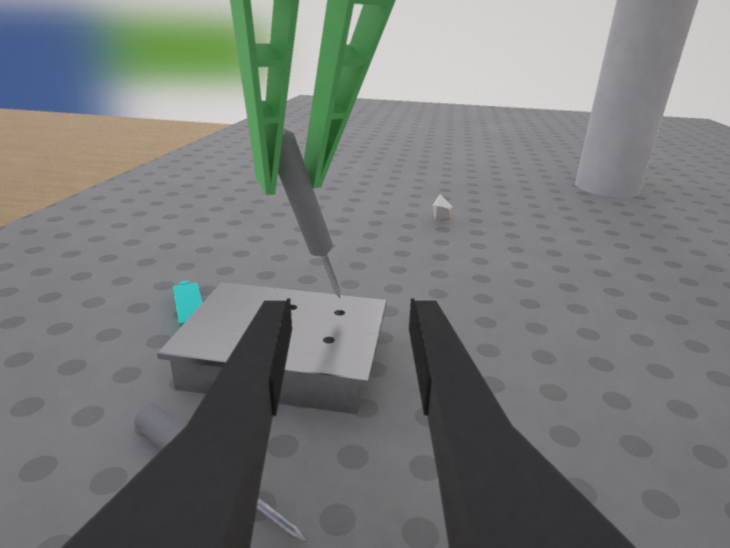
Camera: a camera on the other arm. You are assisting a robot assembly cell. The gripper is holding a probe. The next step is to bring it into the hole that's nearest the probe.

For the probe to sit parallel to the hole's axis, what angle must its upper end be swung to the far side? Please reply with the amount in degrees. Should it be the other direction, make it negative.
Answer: 15
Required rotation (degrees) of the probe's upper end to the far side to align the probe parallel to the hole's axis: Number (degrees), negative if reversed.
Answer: 15
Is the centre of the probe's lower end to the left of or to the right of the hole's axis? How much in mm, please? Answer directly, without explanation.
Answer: 0.0 mm
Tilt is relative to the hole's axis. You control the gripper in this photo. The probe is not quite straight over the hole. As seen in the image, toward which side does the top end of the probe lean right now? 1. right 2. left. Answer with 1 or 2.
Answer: 2
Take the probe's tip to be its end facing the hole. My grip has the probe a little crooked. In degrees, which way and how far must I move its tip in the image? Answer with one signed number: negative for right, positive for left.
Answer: 16°
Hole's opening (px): (339, 312)
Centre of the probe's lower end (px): (339, 297)
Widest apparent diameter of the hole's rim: 11 px
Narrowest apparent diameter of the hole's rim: 6 px
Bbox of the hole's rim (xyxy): [334, 309, 345, 315]
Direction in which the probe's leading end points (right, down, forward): [0.23, 0.72, 0.65]
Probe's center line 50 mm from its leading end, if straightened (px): (341, 183)
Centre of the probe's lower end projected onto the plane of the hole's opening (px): (339, 312)
